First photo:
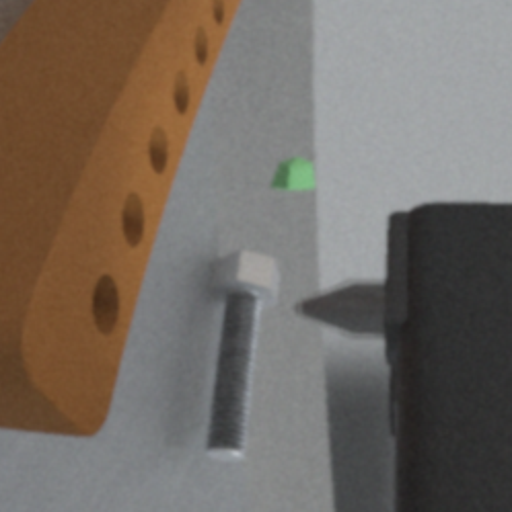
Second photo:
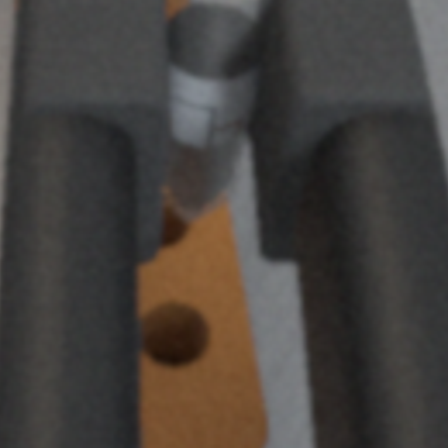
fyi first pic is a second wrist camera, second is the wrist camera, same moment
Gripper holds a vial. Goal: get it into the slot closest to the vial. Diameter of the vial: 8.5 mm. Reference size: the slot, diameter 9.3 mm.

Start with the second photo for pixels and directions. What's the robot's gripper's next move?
It's lined up and straight, so guide it straight in.
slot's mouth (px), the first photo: (106, 304)
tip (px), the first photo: (296, 308)
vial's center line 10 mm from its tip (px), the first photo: (366, 308)
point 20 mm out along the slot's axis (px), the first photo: (228, 306)
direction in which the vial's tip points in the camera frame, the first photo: [-1.00, 0.00, 0.00]
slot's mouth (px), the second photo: (174, 334)
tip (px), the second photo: (190, 213)
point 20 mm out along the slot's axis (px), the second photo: (183, 259)
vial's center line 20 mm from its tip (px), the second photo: (205, 96)
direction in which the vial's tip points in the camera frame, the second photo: [-0.01, 0.67, 0.74]
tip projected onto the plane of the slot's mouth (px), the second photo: (175, 334)
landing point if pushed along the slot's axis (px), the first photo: (106, 305)
